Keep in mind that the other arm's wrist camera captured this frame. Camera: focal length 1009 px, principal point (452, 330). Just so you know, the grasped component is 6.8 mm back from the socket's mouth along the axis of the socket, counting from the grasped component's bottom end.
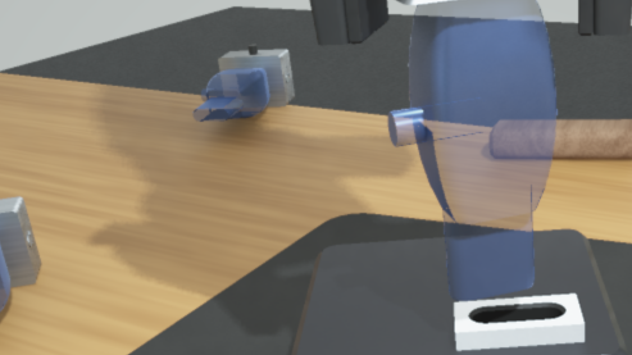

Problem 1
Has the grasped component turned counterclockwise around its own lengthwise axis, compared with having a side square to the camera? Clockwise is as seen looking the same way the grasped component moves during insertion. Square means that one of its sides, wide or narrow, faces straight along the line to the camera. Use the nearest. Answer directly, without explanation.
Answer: yes
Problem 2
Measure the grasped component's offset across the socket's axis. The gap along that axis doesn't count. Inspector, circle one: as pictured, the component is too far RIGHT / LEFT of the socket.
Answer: Left
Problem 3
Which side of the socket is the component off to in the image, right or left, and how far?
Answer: Left, 4.8 mm
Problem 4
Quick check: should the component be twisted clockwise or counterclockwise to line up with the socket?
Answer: clockwise
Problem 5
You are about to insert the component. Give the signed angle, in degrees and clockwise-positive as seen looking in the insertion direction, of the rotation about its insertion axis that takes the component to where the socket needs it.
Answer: +18°
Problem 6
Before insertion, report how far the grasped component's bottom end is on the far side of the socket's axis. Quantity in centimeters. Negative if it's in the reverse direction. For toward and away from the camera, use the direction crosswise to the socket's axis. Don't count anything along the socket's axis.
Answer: -0.28
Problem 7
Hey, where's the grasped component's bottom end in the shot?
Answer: (492, 290)
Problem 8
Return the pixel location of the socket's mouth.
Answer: (517, 312)
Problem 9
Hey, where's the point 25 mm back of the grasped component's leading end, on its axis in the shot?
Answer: (485, 169)
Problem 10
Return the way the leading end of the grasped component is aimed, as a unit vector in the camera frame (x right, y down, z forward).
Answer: [0.07, 0.88, 0.46]
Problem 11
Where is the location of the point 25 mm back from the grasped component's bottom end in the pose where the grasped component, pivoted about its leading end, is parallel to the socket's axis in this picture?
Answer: (485, 169)
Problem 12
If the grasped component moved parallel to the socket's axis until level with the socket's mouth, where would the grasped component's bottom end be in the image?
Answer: (494, 320)
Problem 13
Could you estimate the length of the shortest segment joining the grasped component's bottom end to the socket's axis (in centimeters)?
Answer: 0.55
